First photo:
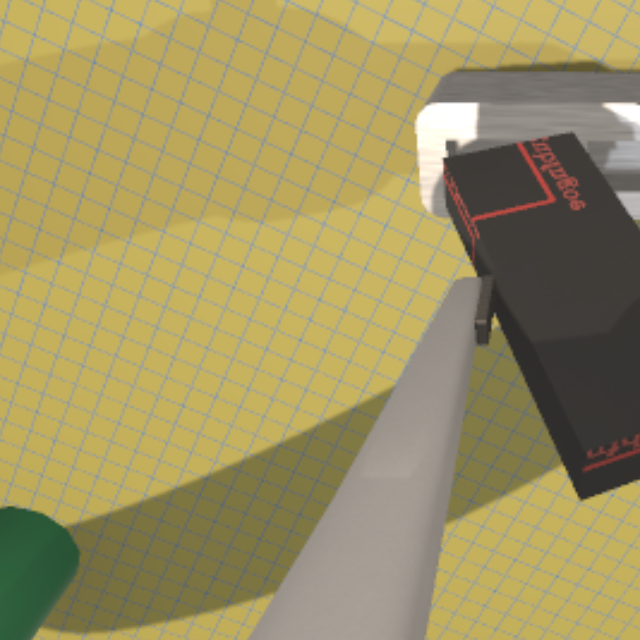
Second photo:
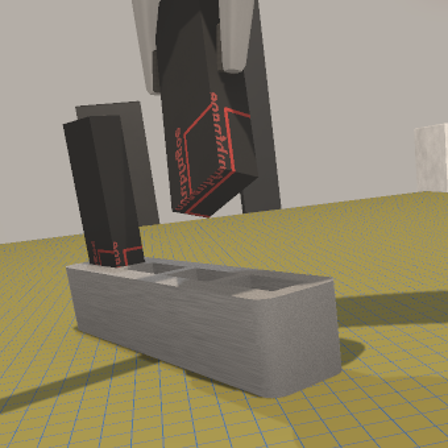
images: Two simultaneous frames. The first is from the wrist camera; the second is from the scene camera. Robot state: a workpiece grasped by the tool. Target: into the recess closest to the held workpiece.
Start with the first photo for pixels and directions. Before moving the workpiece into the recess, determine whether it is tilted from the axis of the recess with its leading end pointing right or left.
Left
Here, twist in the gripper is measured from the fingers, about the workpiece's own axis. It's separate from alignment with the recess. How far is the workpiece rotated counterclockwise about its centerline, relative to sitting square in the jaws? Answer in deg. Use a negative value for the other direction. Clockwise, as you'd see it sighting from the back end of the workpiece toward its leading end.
-4
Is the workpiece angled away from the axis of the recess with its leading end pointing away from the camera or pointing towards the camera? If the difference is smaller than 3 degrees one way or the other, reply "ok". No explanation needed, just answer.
Towards
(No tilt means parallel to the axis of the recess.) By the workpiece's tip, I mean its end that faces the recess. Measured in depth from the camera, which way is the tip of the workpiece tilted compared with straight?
Toward the camera
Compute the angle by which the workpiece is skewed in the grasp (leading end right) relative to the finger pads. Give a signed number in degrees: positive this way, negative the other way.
-24
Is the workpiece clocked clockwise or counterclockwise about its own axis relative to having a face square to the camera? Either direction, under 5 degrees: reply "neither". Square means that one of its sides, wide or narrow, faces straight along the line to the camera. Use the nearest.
Clockwise
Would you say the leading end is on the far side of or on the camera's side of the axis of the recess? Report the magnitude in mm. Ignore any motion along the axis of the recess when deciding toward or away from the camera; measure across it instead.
12 mm to the camera's side
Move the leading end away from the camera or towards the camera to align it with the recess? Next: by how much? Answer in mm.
12 mm away
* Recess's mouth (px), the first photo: (506, 165)
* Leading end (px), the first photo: (509, 168)
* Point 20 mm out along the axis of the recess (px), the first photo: (499, 194)
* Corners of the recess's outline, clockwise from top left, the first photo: (445, 139), (566, 140), (566, 192), (448, 191)
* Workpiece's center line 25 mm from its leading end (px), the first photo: (547, 236)
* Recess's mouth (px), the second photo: (260, 282)
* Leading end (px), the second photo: (213, 195)
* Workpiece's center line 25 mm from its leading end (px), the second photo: (205, 128)
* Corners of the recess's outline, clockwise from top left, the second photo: (216, 283), (250, 274), (307, 281), (272, 291)
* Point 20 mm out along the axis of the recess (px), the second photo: (253, 224)
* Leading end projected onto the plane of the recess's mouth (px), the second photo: (226, 288)
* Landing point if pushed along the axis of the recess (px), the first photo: (520, 126)
